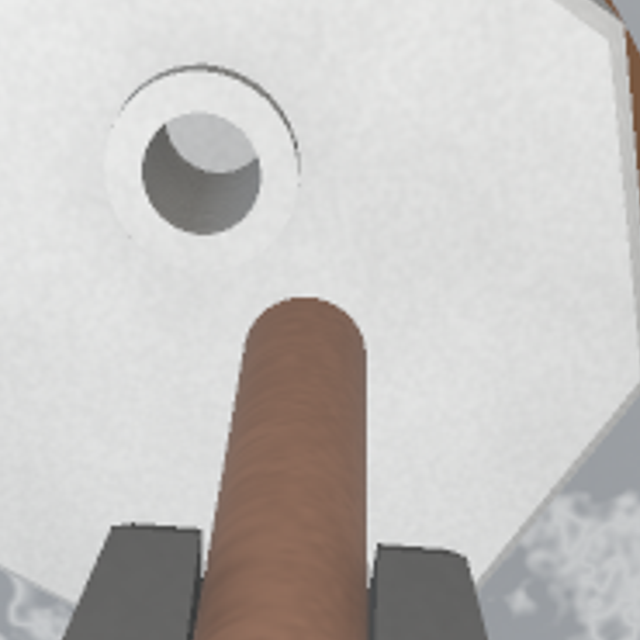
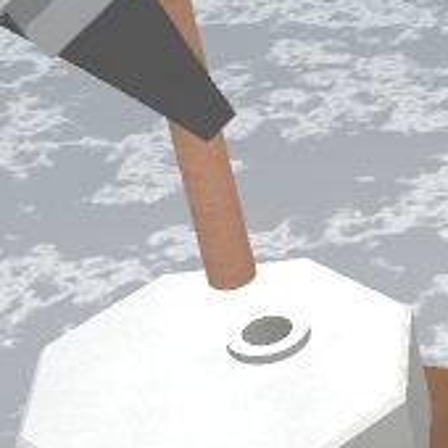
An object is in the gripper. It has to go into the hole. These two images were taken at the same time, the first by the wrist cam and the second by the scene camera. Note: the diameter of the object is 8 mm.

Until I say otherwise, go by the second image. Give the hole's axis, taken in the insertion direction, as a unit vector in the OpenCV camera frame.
[0.10, 0.83, 0.54]
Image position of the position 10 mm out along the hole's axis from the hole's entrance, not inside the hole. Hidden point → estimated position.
[255, 282]
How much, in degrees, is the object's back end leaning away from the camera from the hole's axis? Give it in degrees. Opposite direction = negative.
1
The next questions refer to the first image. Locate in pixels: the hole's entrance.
[201, 175]
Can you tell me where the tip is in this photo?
[304, 356]
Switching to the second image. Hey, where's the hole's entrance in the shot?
[266, 330]
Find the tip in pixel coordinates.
[232, 276]
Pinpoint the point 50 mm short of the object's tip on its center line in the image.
[165, 8]
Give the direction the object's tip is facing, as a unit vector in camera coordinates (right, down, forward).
[0.11, 0.84, 0.54]
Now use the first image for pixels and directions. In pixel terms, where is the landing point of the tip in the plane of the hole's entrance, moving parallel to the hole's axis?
[309, 263]
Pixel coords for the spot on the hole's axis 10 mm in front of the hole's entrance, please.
[189, 216]
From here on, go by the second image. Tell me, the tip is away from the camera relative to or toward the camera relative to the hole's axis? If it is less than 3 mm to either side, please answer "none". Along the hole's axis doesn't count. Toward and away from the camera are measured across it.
toward
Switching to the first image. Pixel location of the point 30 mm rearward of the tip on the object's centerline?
[284, 597]
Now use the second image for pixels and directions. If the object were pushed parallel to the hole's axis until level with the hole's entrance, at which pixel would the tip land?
[254, 366]
